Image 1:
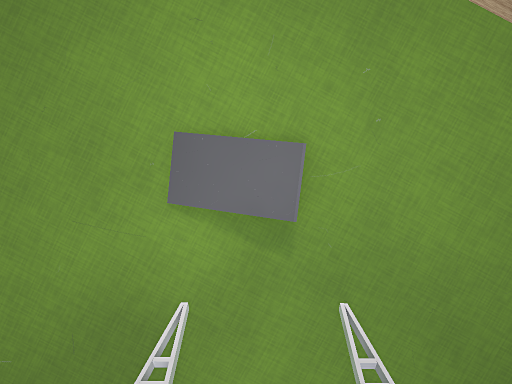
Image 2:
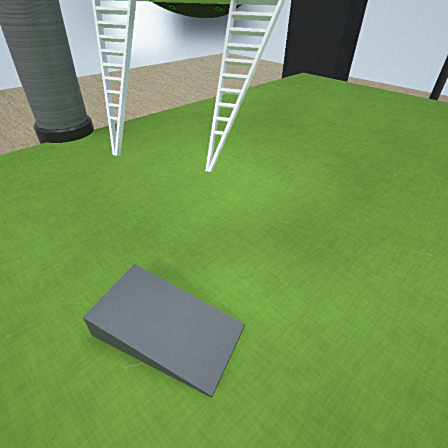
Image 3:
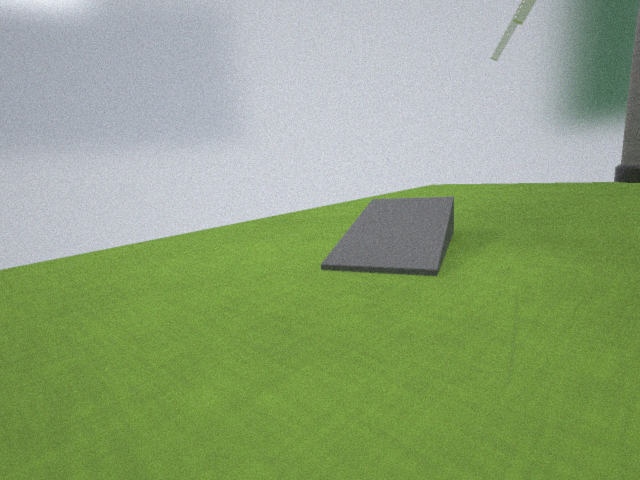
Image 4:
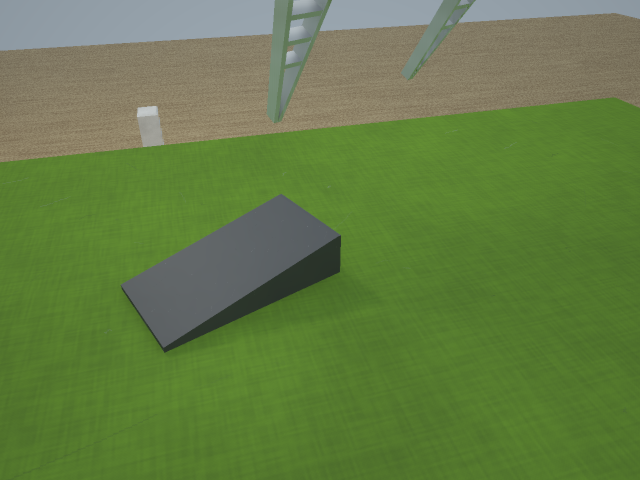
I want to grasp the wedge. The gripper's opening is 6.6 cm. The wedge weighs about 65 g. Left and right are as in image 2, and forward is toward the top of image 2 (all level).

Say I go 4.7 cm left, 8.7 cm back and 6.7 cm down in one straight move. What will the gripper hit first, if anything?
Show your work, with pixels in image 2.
Path of the gripper's tip: (160, 163) to (70, 335)
Height above the table: 10.6 cm to 3.9 cm
Nothing is in the way.
Answer: Nothing
